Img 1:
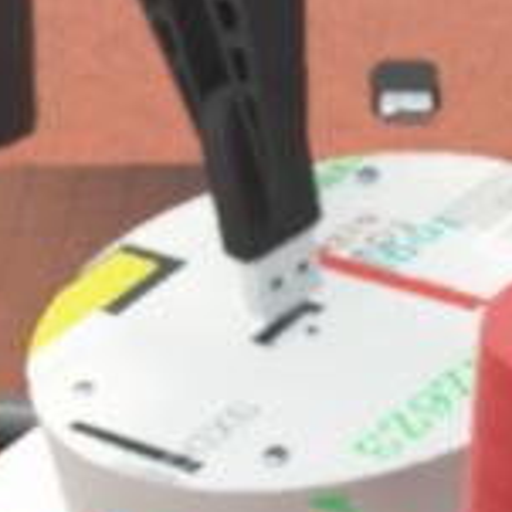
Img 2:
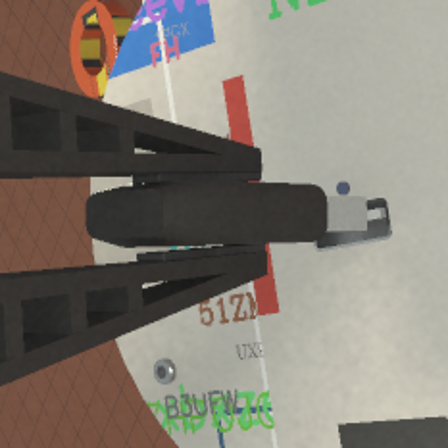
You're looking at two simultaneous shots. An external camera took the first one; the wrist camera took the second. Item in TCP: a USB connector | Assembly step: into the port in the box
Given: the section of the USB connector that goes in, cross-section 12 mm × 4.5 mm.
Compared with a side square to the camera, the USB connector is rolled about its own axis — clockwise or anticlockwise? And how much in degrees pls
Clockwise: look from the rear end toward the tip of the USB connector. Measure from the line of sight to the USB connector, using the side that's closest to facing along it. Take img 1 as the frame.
35° anticlockwise
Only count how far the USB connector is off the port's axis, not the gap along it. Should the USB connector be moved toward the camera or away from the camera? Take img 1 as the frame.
away from the camera
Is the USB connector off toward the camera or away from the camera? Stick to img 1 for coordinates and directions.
toward the camera
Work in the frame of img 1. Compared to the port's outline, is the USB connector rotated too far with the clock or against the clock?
with
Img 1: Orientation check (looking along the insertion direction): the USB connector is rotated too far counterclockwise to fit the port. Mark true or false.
False
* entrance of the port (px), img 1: [287, 323]
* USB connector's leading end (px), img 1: [286, 301]
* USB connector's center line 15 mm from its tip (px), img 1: [270, 219]
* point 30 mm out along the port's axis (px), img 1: [249, 158]
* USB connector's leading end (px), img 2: [331, 215]
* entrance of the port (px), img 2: [349, 225]
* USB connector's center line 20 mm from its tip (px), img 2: [236, 214]
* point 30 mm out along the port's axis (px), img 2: [207, 236]
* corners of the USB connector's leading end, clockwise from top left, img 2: [295, 201], [367, 196], [368, 230], [296, 233]
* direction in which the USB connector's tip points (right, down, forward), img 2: [0.61, 0.00, 0.79]
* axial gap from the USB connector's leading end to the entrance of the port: 5 mm
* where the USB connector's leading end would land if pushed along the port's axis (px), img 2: [351, 214]
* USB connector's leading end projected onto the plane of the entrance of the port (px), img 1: [292, 327]
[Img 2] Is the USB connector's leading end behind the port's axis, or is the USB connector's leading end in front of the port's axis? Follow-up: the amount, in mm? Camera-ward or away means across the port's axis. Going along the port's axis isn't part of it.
0 mm
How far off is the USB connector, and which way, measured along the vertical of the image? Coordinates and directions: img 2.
2 mm toward the top
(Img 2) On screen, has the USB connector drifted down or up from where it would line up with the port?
Up
